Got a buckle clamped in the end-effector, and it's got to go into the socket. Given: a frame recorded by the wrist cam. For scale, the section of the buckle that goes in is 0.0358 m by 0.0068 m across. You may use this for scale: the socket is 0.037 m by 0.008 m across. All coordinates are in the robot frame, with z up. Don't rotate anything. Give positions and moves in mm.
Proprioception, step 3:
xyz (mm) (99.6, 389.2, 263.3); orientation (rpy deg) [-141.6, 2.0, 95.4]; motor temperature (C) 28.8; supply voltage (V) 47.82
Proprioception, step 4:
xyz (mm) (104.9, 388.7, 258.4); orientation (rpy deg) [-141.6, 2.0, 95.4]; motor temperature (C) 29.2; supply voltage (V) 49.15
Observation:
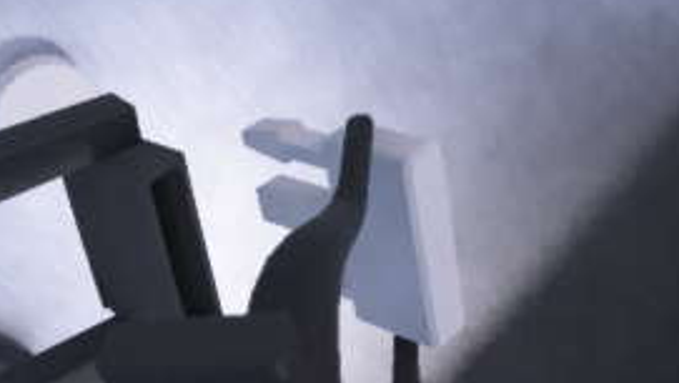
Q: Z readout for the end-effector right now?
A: 258.4 mm
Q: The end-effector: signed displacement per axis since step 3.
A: (5.3, -0.5, -4.9)
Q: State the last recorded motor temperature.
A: 29.2 C
